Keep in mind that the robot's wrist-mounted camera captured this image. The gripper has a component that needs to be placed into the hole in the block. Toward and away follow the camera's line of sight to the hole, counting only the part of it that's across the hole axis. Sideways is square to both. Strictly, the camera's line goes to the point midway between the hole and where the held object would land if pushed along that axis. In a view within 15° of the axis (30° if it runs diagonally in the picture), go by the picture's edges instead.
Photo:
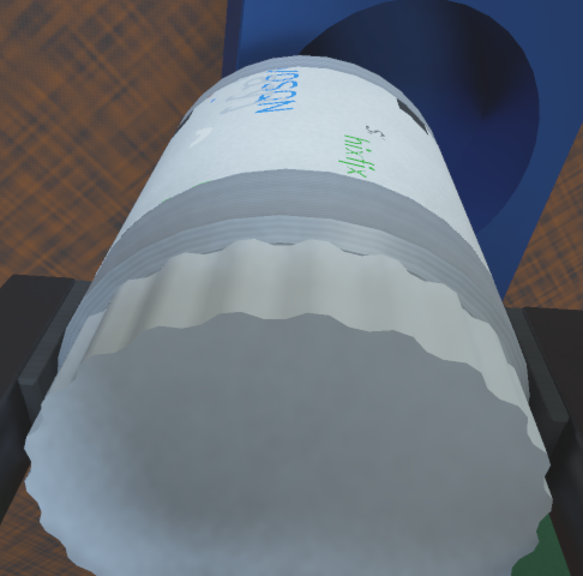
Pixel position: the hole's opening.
[397, 155]

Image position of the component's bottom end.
[302, 195]

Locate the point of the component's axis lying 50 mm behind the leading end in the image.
[292, 346]

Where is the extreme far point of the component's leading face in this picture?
[352, 290]

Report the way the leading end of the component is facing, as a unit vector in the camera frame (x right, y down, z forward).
[0.06, -0.57, 0.82]

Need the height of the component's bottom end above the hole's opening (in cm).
0.7 cm

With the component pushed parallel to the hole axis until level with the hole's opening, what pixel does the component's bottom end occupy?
[297, 181]

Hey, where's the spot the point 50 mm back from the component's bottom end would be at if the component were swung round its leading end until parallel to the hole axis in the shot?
[355, 353]

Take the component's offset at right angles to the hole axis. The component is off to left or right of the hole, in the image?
Left

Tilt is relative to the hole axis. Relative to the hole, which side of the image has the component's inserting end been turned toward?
Right

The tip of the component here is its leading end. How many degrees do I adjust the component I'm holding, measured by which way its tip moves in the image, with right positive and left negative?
-9°

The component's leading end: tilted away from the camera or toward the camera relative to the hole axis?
Away

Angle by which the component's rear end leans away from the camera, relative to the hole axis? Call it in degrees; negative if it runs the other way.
-7
